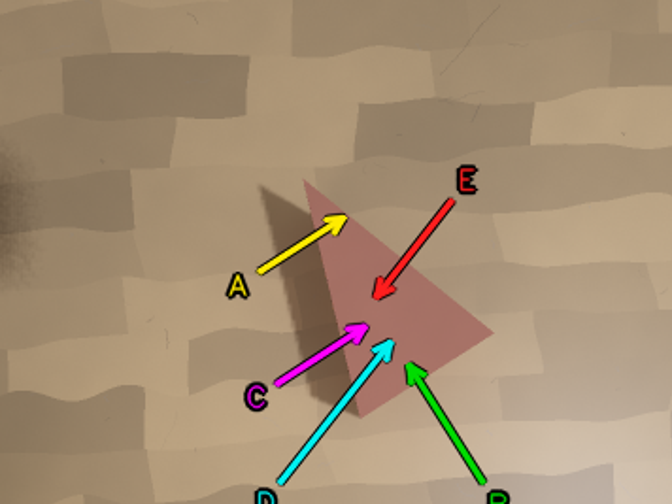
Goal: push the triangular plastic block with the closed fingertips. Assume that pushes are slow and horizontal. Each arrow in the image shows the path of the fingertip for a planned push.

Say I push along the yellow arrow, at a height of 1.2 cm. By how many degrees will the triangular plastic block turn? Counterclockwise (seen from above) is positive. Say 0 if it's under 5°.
-31
